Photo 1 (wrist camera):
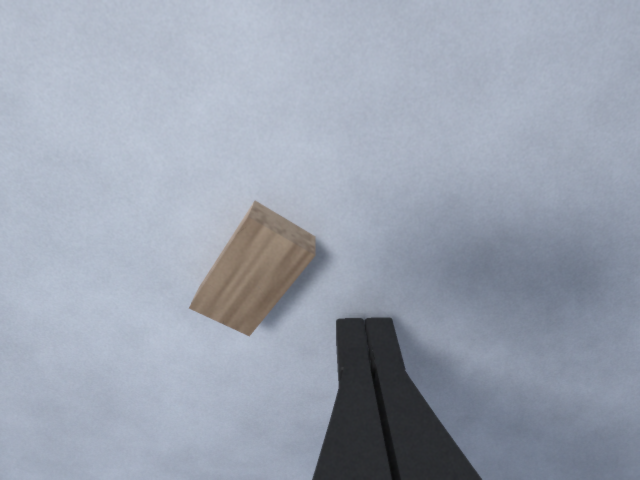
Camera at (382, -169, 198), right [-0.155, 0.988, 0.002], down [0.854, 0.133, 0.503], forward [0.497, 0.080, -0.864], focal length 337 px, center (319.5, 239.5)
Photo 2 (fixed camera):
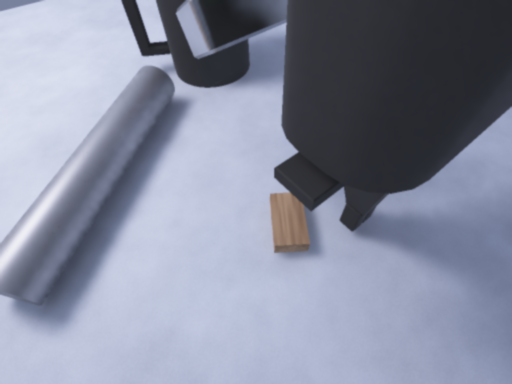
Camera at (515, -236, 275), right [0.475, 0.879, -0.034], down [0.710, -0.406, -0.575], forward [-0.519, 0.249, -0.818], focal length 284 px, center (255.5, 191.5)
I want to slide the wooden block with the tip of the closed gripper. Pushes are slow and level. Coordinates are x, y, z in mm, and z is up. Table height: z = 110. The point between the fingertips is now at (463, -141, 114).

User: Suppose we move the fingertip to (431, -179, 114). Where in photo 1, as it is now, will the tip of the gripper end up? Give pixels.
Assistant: (256, 234)

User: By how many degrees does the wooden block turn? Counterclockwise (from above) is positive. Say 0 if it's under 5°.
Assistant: 49

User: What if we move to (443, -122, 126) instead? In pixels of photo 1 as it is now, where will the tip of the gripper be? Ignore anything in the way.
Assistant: (448, 316)

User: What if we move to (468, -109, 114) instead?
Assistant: (449, 350)
